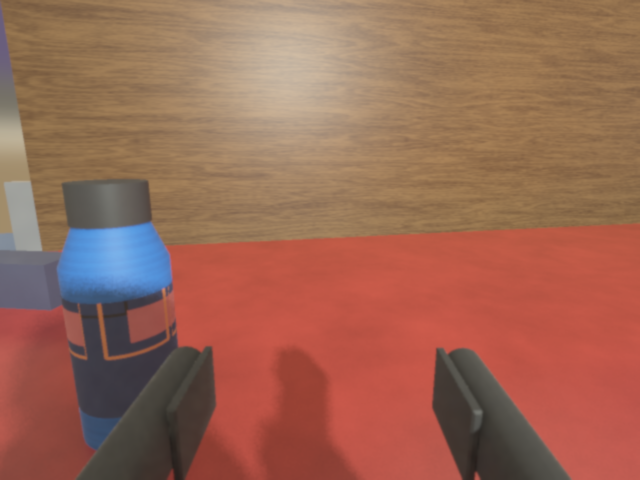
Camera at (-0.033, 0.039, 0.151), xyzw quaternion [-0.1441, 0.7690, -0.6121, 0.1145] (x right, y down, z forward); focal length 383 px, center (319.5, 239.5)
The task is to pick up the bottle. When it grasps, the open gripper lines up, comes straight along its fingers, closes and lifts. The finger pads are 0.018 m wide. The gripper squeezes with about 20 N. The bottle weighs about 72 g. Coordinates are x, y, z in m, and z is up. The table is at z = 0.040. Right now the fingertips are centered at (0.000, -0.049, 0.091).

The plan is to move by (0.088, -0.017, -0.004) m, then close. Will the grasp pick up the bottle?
Yes.
